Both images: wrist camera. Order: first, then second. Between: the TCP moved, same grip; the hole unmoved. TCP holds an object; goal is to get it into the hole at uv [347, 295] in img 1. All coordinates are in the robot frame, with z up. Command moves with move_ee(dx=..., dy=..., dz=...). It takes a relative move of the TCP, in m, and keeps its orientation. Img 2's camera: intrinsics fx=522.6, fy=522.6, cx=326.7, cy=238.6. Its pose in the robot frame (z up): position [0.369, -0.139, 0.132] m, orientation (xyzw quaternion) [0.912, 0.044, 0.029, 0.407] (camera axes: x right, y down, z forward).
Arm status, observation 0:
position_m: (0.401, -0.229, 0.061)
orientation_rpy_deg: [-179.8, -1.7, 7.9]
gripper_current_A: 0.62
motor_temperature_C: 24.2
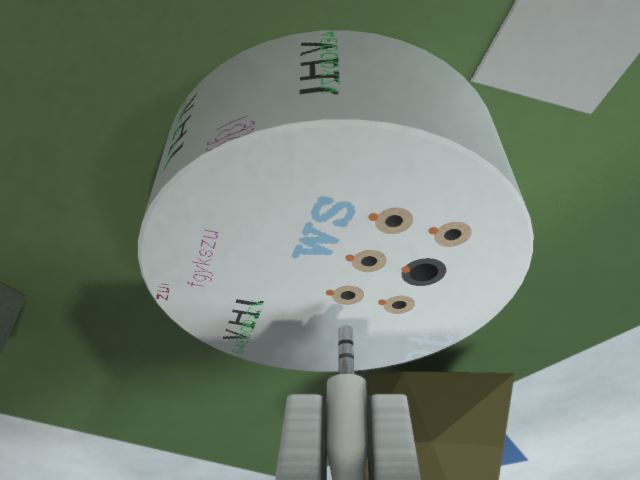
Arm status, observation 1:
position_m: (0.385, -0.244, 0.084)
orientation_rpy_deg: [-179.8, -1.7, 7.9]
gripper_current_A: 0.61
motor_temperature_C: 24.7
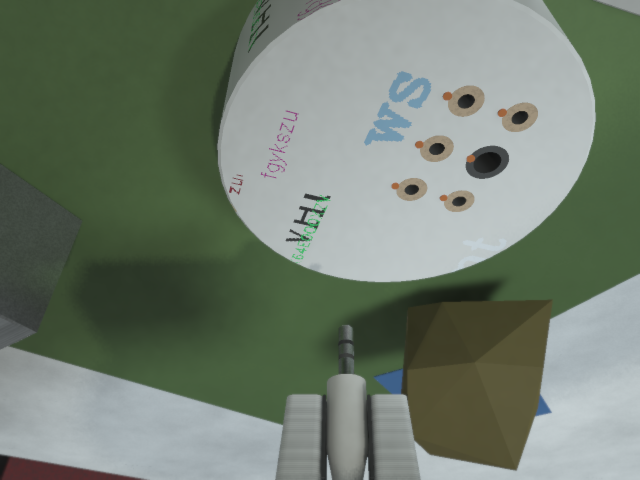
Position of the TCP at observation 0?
(0.401, -0.229, 0.061)

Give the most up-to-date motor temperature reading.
24.7 C

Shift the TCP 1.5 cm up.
move_ee(dx=0.000, dy=0.000, dz=0.015)
